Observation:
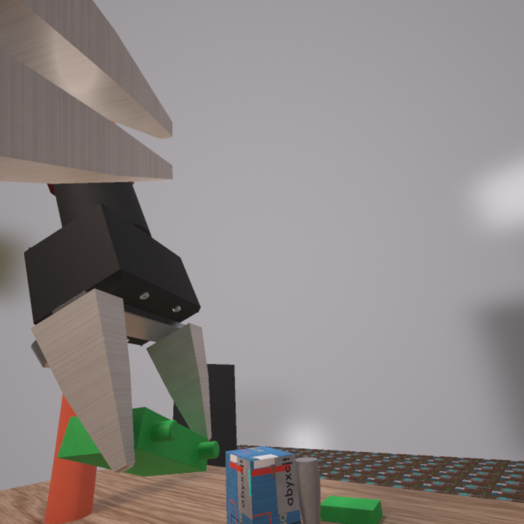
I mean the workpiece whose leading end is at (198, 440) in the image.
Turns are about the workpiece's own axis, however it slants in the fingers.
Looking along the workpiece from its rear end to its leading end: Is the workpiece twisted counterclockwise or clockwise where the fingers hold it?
counterclockwise
